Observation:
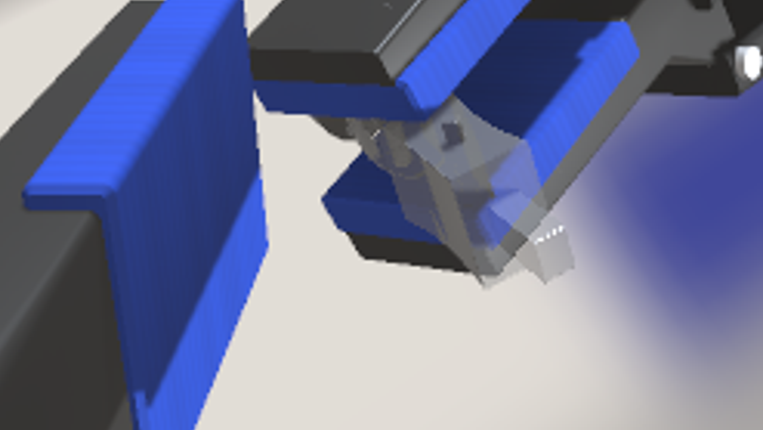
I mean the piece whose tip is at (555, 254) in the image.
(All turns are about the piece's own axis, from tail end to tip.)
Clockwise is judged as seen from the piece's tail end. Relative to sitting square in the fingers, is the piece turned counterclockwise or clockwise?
Counterclockwise

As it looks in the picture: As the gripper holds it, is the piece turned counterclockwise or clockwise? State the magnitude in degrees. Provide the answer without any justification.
Clockwise, 9°
